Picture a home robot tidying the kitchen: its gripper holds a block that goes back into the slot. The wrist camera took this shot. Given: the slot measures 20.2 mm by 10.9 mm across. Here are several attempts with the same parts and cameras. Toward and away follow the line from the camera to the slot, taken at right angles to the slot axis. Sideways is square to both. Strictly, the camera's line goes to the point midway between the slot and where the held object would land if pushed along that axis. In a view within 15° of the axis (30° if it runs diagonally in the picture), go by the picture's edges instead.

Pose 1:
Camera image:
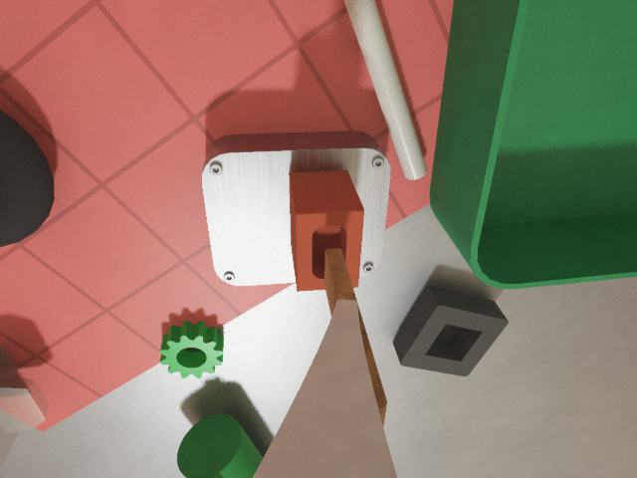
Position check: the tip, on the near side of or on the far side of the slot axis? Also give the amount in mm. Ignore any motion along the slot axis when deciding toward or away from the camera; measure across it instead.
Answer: 0.0 mm
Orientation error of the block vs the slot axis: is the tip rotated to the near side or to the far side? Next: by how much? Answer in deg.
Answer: 0°
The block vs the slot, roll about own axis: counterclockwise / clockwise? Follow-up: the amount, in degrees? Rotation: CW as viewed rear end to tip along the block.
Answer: 0°
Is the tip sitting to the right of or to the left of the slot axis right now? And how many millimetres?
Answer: 0.0 mm
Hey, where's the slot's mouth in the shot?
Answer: (329, 253)
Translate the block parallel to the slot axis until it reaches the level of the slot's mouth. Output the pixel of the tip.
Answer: (329, 253)

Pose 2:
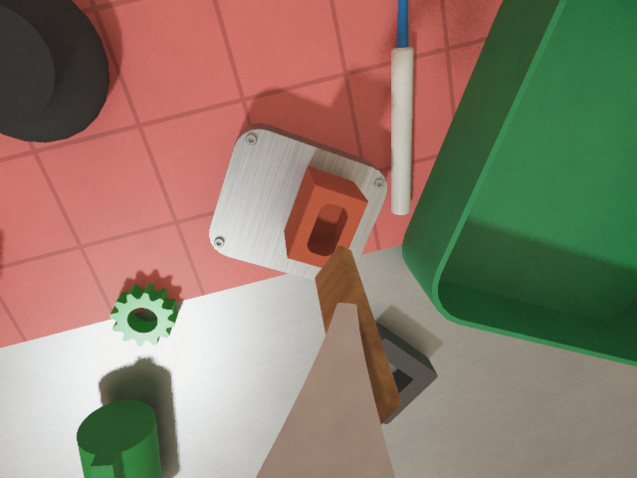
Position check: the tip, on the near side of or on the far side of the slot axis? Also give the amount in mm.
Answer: 2.0 mm to the near side
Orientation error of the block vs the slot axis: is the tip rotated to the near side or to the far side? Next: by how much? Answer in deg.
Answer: 10° to the near side
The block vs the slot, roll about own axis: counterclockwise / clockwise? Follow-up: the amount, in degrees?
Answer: 10° clockwise
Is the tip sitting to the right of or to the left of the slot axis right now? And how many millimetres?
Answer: 2.1 mm left
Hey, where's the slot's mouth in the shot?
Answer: (327, 230)
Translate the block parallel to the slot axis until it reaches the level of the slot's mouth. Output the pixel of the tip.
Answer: (320, 227)

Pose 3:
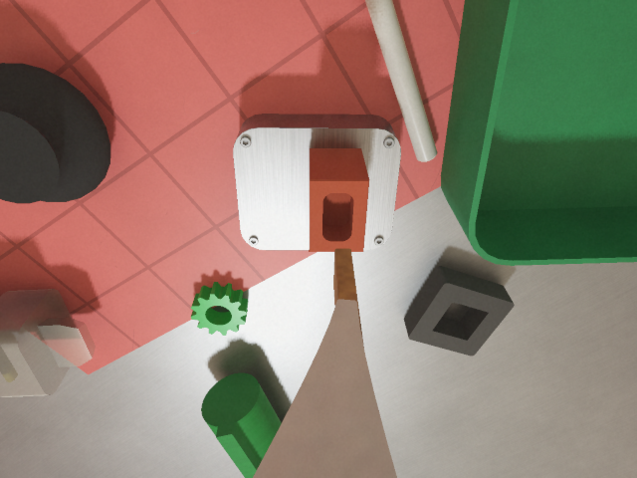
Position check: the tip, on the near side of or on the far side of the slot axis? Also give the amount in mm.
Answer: 0.5 mm to the near side
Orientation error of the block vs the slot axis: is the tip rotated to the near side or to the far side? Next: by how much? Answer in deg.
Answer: 0°
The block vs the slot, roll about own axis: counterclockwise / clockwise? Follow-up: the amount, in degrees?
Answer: 0°
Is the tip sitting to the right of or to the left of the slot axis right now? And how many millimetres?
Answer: 0.3 mm left
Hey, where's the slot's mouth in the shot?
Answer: (337, 218)
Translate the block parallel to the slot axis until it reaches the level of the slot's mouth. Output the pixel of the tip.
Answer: (336, 217)

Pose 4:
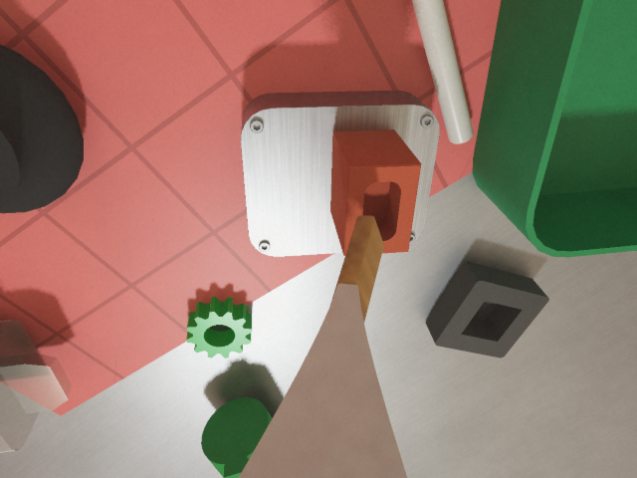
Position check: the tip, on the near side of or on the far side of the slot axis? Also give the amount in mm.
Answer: 2.0 mm to the near side
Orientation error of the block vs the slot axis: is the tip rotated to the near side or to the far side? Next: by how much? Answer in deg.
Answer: 14° to the near side
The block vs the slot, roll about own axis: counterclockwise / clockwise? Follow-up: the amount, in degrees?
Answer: 17° counterclockwise
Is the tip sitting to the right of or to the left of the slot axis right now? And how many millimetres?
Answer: 4.2 mm left
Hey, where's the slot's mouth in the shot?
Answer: (380, 212)
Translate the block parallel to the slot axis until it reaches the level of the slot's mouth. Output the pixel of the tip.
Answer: (365, 213)

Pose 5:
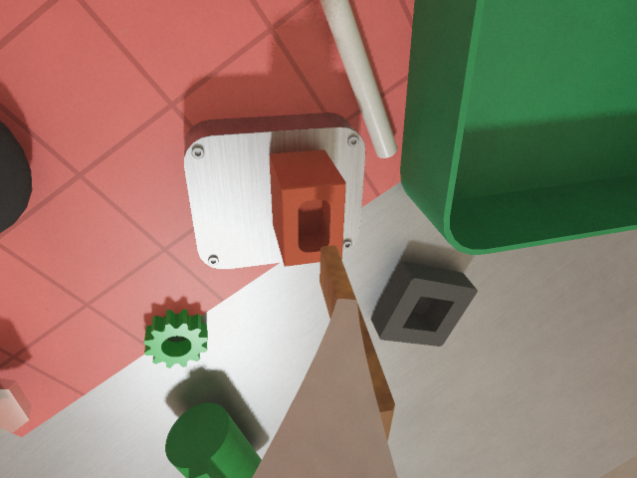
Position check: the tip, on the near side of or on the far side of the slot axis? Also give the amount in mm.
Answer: 1.9 mm to the far side
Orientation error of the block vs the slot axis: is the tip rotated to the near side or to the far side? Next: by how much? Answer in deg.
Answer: 1° to the near side
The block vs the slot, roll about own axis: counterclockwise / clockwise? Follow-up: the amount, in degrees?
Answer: 0°
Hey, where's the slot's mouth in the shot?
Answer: (314, 227)
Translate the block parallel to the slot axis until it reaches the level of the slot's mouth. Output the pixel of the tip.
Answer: (314, 232)
